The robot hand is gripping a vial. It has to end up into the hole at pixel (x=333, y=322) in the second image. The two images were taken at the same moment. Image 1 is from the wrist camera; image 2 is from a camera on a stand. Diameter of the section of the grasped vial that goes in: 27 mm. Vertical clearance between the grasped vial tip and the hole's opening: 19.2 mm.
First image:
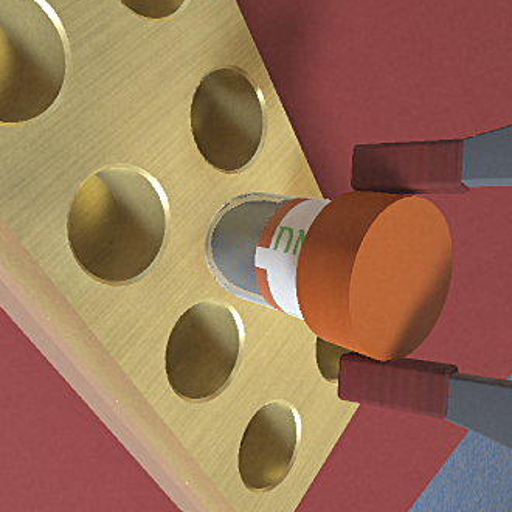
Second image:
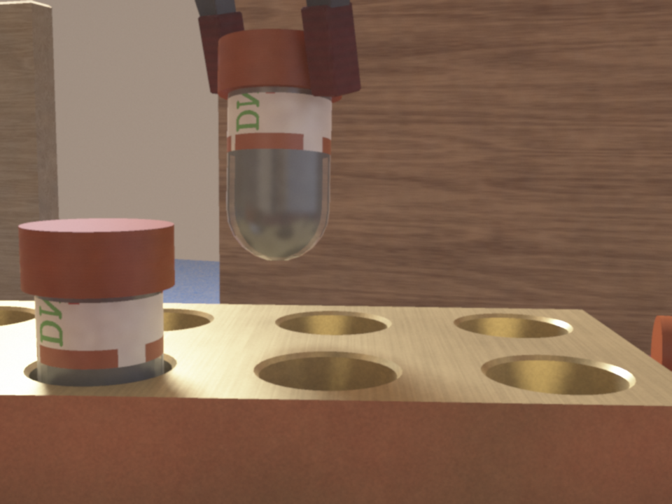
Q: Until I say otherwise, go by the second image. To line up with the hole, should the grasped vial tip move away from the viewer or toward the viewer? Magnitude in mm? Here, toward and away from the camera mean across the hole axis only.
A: 12.7 mm away

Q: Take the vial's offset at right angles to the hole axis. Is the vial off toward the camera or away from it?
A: toward

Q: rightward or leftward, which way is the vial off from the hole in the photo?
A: leftward

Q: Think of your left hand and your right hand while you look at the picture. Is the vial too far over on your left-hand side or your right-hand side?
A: It's too far over on the left-hand side.

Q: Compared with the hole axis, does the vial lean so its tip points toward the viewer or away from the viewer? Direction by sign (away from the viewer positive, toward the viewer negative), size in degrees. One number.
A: -7

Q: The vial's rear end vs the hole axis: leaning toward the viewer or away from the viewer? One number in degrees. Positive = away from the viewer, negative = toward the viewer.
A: 7

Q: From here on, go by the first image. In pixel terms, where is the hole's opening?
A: [122, 225]

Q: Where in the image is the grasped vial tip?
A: [225, 238]

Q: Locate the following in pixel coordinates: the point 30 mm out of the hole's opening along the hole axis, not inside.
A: [196, 232]

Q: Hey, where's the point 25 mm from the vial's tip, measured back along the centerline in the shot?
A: [291, 253]

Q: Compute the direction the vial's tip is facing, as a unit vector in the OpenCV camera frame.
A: [-0.61, -0.16, 0.78]

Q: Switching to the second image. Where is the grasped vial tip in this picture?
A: [277, 260]

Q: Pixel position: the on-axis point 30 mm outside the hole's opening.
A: [334, 215]

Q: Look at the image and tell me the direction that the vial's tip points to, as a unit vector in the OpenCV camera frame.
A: [-0.02, 1.00, 0.02]

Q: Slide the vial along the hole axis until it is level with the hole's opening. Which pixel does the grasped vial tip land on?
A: [277, 331]

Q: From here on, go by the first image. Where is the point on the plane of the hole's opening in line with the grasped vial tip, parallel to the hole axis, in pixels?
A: [179, 233]
